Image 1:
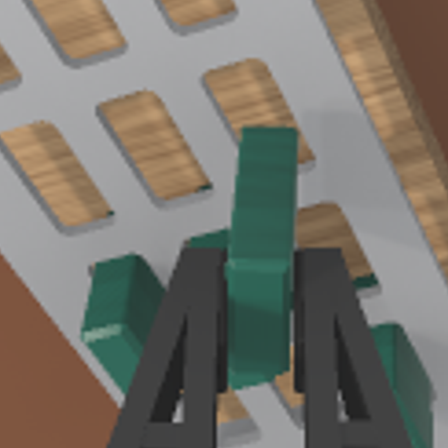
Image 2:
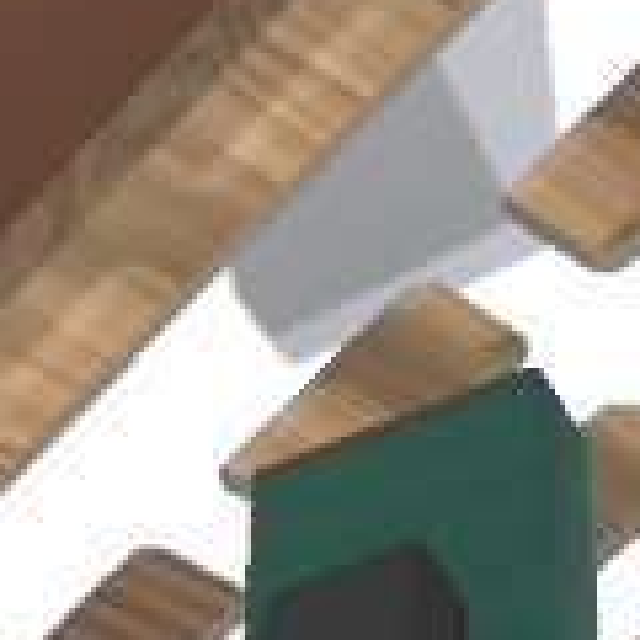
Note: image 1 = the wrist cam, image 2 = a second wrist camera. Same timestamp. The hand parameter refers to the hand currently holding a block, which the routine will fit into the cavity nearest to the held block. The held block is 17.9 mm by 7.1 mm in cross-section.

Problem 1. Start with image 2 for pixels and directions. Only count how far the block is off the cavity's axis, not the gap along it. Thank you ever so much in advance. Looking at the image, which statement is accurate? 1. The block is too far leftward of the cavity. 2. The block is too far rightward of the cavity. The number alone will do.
2

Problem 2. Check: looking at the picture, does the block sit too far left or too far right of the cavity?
Too far right

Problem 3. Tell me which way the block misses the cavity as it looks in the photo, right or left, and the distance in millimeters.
Right, 2.5 millimeters

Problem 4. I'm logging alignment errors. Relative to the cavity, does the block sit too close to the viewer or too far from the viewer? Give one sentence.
It sits too close to the viewer.

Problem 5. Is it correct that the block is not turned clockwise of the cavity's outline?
No

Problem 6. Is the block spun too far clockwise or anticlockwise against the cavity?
clockwise

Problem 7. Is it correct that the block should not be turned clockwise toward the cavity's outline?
Yes

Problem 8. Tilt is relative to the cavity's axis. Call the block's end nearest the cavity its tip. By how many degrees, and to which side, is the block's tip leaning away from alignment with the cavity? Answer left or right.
2 degrees, right
